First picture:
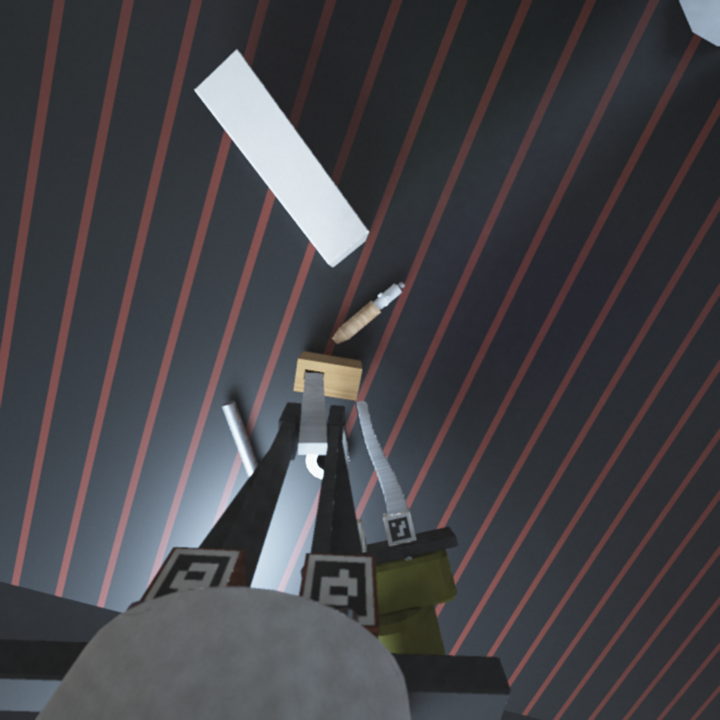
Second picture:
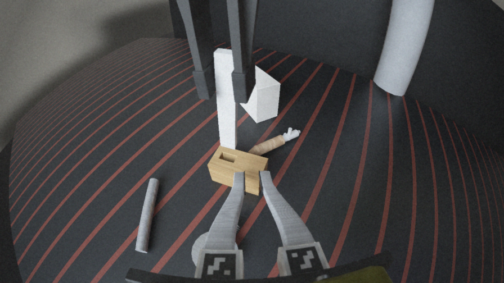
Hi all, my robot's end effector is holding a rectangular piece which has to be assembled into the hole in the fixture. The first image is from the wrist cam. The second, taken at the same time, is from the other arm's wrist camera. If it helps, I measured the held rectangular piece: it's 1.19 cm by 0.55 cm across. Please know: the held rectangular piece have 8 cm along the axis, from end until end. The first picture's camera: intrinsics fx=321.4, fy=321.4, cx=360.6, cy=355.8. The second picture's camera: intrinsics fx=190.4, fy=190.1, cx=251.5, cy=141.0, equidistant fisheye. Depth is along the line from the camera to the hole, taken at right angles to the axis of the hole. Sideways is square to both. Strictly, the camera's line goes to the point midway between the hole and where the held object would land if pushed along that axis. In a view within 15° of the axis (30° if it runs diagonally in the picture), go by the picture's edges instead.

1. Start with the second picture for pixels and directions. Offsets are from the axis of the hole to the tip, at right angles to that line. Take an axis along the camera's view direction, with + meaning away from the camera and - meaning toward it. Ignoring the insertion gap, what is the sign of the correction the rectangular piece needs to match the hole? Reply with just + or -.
-
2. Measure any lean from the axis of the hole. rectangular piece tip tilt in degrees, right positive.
-3
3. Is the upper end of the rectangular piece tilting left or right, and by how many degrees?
Right, 3 degrees
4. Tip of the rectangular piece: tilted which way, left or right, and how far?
3° to the left
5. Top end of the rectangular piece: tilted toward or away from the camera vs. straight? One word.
toward
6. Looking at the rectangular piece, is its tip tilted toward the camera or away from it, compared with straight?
away
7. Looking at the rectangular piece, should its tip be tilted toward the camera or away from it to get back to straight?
toward
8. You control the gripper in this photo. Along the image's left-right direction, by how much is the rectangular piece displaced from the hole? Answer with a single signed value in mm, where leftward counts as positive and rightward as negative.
-2.2 mm
